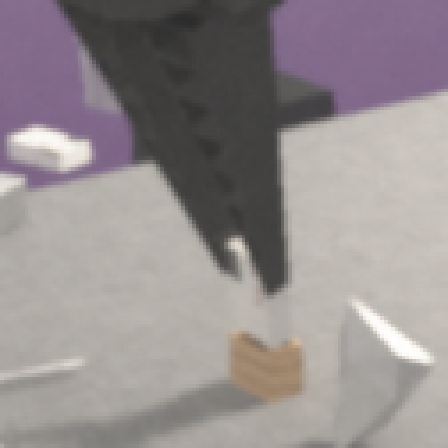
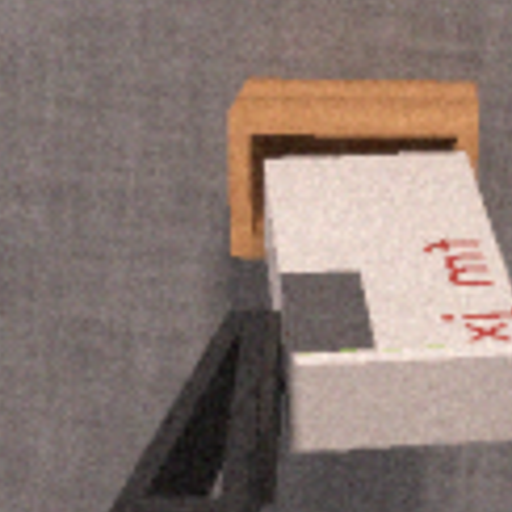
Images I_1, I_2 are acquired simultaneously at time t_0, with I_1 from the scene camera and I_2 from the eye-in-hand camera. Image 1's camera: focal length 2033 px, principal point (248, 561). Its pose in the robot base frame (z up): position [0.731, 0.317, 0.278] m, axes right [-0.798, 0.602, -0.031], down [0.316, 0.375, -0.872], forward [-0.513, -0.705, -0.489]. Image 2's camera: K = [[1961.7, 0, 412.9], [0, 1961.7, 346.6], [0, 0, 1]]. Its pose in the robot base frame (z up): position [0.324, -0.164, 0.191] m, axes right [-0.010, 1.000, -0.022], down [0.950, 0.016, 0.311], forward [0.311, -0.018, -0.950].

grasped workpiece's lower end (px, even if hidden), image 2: (364, 197)
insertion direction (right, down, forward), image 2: [0.02, -0.31, 0.95]
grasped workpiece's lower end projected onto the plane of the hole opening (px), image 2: (365, 190)

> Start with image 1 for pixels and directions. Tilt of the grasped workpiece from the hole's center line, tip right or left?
right

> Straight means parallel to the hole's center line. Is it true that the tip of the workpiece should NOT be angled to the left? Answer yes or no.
no
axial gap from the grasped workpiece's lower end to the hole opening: 2 mm

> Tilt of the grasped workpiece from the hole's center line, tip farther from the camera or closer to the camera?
farther

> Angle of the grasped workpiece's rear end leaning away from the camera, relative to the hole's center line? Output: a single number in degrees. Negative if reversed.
-15
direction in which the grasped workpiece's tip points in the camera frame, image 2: [-0.13, -0.53, 0.84]
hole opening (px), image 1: (265, 338)

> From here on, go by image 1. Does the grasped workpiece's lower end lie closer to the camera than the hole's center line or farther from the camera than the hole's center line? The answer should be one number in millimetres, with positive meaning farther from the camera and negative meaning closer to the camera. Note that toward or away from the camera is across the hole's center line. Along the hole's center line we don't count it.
-1

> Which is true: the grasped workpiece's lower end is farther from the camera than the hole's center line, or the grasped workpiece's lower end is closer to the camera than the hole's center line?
closer
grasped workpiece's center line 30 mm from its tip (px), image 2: (405, 377)
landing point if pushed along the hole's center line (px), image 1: (266, 340)
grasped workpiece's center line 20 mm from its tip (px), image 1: (258, 283)
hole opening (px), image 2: (352, 187)
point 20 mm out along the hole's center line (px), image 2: (340, 245)
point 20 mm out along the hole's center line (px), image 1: (263, 280)
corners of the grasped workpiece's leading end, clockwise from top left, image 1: (241, 327), (259, 317), (291, 338), (273, 350)
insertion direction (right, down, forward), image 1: [0.03, 0.87, 0.49]
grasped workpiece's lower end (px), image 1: (266, 333)
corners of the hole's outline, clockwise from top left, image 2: (249, 134), (456, 137), (454, 240), (251, 236)

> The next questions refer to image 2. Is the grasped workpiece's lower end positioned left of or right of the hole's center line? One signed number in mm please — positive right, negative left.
+1

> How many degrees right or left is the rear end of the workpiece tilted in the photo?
8° right.
